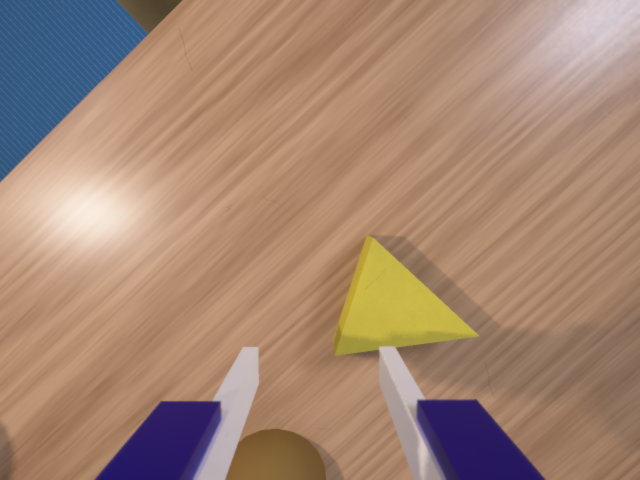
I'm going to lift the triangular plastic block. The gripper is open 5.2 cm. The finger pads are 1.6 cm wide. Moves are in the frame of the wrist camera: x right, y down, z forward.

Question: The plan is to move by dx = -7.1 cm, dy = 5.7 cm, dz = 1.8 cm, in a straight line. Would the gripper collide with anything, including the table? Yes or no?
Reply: No

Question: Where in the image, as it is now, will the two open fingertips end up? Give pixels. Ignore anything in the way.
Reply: (120, 466) and (226, 466)

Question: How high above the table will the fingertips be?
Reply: 3.4 cm
